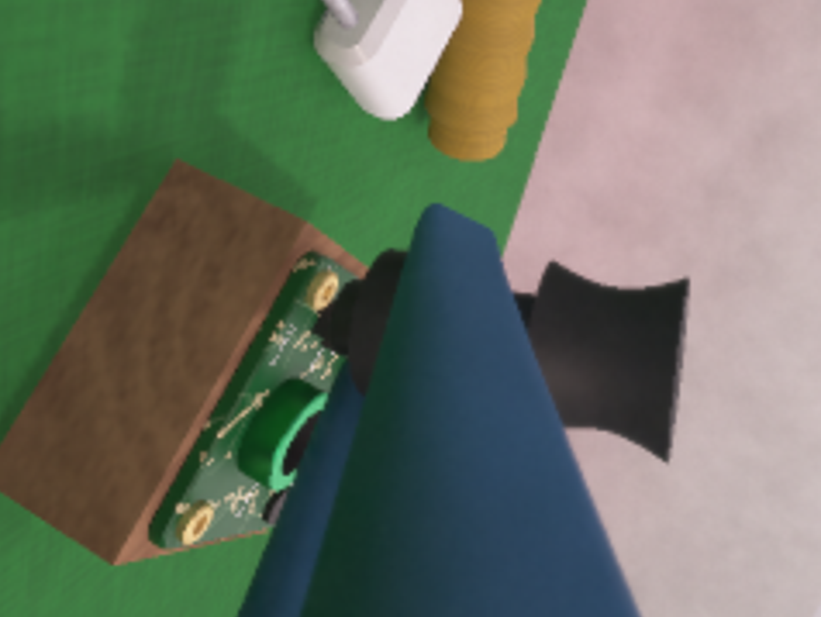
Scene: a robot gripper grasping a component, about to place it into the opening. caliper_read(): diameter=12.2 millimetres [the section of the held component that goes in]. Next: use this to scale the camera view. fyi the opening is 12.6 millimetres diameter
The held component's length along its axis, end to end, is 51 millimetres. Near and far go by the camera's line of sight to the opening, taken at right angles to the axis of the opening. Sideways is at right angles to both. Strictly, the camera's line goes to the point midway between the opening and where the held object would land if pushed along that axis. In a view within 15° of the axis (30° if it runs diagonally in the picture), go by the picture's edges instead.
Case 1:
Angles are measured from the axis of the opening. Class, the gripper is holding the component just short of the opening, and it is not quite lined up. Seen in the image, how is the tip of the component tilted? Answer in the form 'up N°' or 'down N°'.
down 16°
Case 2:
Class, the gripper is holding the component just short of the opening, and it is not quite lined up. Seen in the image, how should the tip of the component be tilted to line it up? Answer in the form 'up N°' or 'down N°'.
up 16°
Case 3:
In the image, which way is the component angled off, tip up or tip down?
Tip down
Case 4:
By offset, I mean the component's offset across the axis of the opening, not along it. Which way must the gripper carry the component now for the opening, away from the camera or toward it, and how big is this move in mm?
Away from the camera, 25.1 mm.
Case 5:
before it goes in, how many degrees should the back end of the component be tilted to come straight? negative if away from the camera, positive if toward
-7°
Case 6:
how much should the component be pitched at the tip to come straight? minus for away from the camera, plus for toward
+7°
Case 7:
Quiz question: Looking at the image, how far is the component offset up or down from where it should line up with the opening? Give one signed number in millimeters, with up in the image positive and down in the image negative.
+21.1 mm
